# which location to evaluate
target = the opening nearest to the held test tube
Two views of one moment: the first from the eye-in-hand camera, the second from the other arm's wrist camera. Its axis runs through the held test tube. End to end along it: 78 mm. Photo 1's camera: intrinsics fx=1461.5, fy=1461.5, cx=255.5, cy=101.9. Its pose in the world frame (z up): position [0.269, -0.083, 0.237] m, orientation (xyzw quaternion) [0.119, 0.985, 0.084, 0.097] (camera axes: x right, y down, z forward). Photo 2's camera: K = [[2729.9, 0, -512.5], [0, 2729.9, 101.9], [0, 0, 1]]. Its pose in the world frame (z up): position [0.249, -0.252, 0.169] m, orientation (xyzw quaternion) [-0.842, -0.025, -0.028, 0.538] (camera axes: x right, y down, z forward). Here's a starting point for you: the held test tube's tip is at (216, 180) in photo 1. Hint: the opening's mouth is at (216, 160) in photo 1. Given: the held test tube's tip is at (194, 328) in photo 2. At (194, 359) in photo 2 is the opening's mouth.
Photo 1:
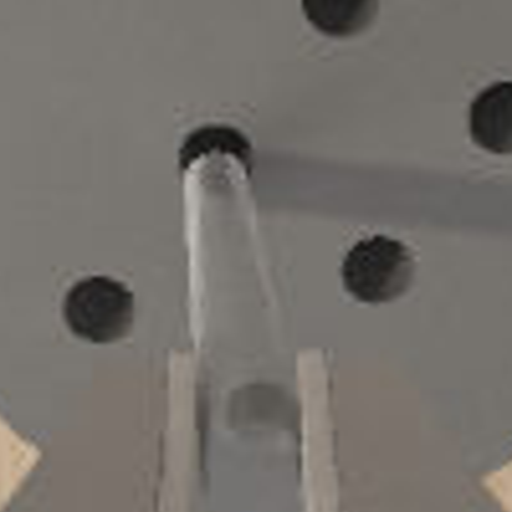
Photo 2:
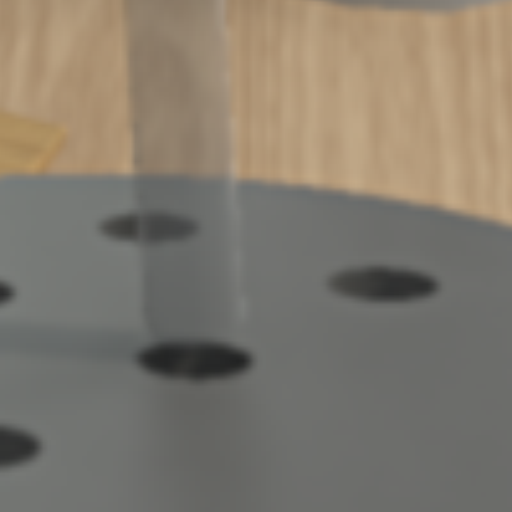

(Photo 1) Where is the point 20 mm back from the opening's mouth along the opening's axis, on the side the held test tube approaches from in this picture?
(213, 222)

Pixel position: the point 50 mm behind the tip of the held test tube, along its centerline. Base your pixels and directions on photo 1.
(235, 328)

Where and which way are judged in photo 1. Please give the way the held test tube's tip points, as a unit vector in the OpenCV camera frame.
[-0.06, -0.23, 0.97]

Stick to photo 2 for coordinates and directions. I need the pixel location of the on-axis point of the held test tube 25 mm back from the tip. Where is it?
(176, 51)

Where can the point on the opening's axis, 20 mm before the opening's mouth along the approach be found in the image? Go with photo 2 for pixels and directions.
(193, 131)

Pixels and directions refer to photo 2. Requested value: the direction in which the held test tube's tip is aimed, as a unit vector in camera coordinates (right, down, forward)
[0.14, 0.94, 0.32]

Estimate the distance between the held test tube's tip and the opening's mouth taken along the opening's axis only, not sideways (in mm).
2.1 mm

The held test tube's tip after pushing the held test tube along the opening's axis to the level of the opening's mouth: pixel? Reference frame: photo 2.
(194, 352)

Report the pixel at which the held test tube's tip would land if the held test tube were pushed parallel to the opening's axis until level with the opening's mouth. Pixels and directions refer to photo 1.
(216, 174)

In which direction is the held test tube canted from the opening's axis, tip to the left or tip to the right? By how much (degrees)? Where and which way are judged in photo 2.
right, 3°

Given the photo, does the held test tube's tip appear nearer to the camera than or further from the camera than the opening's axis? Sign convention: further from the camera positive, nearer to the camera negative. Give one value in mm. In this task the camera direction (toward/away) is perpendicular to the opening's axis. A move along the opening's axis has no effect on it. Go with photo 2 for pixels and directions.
1.9

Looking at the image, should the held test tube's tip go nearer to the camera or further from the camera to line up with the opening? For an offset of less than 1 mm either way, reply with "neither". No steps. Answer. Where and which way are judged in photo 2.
nearer

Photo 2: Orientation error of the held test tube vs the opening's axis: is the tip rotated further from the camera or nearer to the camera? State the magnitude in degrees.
further, 6°

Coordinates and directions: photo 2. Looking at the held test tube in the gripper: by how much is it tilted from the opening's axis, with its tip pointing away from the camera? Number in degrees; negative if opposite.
6

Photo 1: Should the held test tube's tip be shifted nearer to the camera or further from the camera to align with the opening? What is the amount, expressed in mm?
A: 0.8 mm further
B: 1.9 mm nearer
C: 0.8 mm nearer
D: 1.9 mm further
B

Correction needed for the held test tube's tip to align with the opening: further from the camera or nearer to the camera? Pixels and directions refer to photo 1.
nearer
